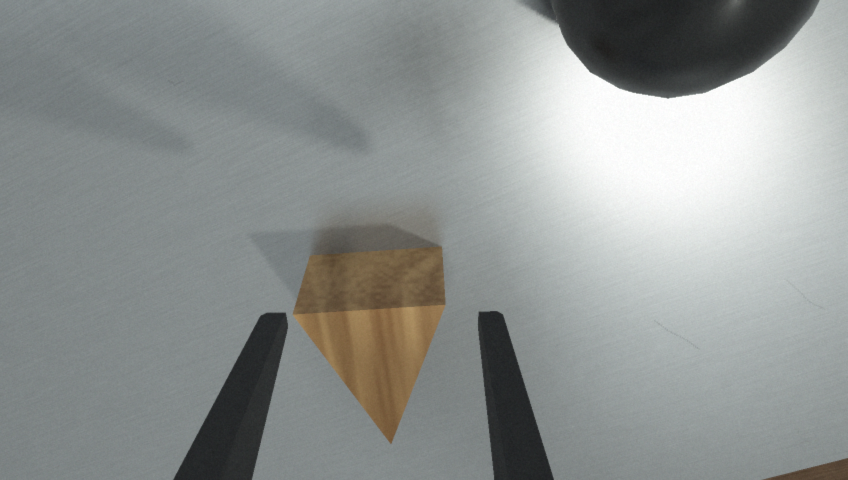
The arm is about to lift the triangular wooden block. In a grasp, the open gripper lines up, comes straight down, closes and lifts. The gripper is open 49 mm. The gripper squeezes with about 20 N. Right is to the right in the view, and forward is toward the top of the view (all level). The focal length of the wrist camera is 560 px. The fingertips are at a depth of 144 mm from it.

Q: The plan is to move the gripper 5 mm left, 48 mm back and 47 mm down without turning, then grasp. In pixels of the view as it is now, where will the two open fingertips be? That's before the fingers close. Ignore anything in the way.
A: (315, 335) and (447, 335)

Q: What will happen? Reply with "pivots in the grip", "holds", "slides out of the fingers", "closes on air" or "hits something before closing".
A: holds
